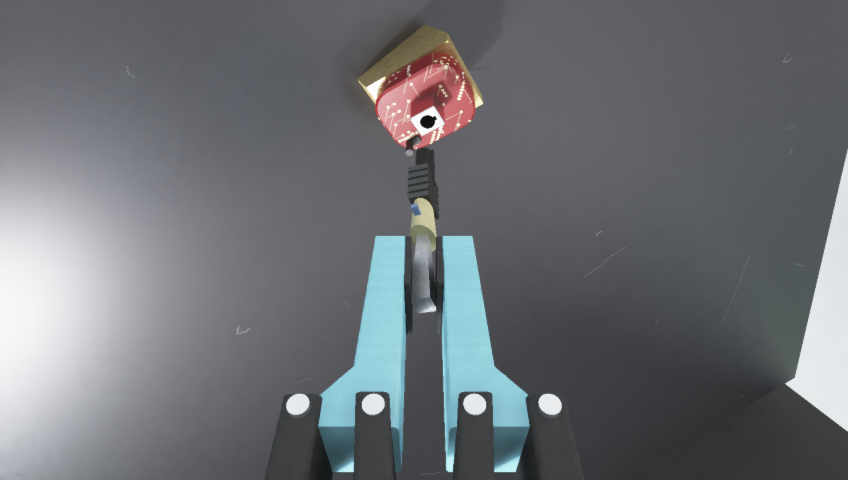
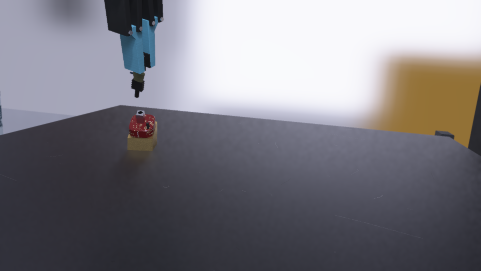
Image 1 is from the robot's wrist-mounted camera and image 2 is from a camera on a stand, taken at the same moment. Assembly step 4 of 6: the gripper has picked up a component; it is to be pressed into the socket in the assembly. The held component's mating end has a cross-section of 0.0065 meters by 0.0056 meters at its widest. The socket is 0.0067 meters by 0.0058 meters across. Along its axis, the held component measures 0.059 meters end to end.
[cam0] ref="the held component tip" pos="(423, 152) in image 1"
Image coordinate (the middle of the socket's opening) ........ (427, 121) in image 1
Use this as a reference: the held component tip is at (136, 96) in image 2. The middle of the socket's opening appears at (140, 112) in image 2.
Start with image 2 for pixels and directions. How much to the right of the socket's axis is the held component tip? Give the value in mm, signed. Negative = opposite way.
-3
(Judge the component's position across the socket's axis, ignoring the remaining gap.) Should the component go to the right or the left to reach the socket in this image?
The right
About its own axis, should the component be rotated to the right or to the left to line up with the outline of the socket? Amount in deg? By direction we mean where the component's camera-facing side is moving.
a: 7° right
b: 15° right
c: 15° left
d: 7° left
b
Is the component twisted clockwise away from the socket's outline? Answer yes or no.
Yes
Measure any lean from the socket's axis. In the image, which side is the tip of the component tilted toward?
Left
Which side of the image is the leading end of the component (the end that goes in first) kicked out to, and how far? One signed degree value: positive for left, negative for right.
8°
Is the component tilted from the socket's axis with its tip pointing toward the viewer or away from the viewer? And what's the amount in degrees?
8° away
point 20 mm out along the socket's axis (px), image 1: (427, 151)
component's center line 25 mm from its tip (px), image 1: (423, 210)
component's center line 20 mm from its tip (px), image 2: (137, 83)
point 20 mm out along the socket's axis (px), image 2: (139, 99)
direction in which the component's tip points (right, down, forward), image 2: [-0.25, 0.72, 0.65]
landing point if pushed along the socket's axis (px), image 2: (138, 112)
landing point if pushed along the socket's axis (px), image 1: (423, 117)
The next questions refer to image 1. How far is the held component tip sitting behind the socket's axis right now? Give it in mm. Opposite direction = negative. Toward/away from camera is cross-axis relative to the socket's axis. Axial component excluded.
-2
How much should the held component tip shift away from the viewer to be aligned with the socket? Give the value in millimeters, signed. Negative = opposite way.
+2
